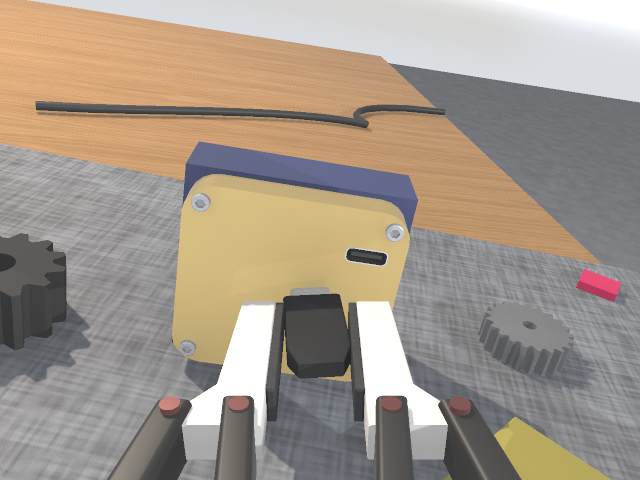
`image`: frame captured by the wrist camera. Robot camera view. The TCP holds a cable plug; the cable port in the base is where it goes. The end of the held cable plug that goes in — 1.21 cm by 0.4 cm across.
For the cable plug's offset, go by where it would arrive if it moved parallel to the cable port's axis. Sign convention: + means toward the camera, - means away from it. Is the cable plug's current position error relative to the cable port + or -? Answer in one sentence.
The error is -.

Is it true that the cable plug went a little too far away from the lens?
Yes

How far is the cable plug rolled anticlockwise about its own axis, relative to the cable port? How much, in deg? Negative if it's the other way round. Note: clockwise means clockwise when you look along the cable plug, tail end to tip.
10

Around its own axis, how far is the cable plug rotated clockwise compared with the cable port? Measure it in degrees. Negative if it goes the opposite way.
-10

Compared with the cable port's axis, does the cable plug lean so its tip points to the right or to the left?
Left

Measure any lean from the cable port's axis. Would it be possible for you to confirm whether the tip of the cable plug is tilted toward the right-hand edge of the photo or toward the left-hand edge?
It is tilted toward the left-hand edge.

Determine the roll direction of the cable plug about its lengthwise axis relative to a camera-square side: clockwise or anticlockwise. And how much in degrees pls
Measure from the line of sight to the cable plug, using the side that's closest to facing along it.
7 degrees clockwise

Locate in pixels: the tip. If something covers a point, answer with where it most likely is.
(310, 292)

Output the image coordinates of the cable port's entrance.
(366, 256)

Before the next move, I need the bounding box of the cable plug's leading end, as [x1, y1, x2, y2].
[290, 286, 329, 299]

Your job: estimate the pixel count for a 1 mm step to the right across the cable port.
3.3

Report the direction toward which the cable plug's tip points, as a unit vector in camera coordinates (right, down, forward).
[-0.09, -0.45, 0.89]

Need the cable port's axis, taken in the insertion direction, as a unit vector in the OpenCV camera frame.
[0.00, -0.44, 0.90]

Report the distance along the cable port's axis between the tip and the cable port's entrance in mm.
2.8 mm

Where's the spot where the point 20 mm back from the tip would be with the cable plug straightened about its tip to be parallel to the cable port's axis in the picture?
(309, 329)

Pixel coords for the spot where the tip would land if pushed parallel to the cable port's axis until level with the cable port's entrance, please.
(310, 288)
